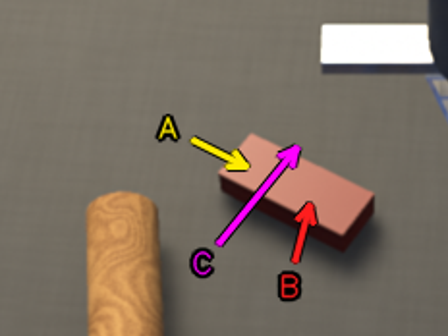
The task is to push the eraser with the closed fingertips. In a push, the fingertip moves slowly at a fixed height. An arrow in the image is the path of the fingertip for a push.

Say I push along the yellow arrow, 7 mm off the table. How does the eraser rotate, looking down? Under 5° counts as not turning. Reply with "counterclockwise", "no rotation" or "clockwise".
no rotation
